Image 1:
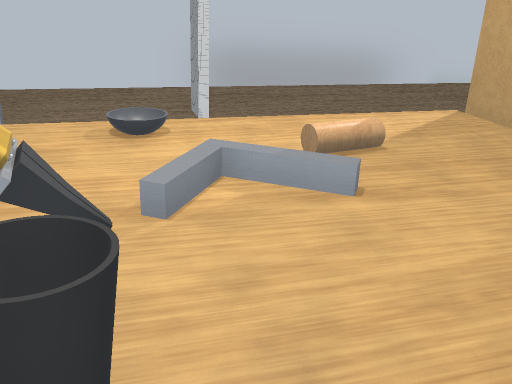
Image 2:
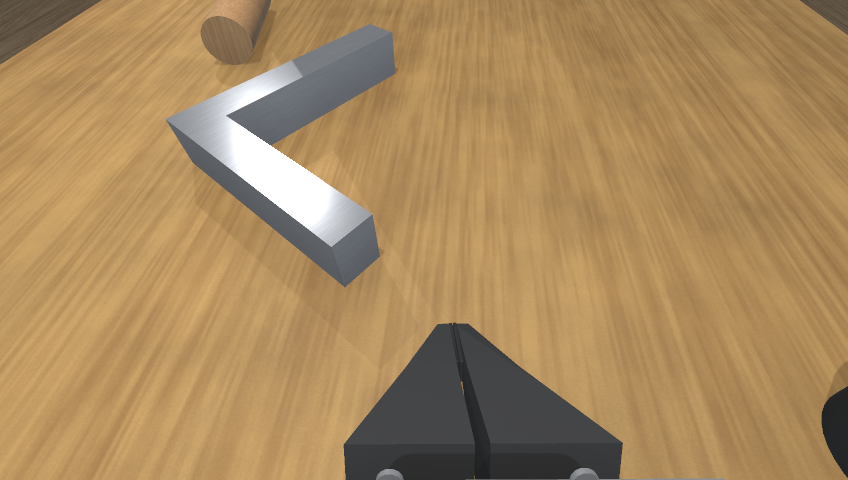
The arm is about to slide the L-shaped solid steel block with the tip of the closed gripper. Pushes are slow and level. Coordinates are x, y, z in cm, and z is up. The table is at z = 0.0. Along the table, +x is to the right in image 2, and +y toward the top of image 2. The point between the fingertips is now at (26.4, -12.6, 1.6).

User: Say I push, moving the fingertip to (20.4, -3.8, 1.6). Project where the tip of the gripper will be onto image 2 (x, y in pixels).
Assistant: (337, 182)

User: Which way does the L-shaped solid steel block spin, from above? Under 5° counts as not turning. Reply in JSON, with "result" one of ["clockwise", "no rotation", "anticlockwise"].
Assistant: {"result": "no rotation"}

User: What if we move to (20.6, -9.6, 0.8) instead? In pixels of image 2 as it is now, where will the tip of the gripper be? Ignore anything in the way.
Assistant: (325, 280)

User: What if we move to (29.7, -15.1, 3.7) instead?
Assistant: (561, 375)

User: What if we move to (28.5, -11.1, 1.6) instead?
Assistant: (499, 298)

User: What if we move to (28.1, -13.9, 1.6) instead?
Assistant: (497, 362)
